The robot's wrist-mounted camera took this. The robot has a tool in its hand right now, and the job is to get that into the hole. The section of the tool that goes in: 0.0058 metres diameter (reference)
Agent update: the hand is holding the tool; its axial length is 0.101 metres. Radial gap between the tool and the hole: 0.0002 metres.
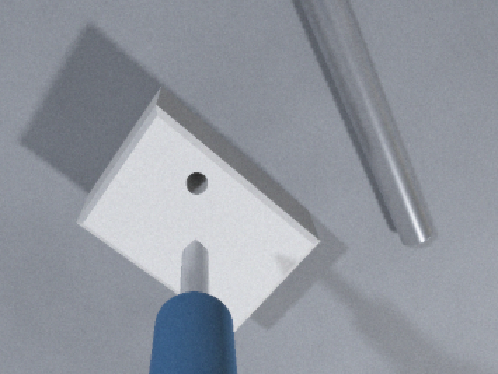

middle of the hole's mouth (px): (196, 183)
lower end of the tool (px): (195, 240)
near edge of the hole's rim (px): (197, 172)
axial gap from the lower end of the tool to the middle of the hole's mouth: 41.7 mm
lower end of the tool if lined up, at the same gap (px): (195, 240)
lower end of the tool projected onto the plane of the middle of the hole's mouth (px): (197, 184)
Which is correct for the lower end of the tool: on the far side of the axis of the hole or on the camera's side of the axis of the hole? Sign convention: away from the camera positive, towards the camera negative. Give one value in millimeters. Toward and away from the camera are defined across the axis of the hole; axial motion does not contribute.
+0.1
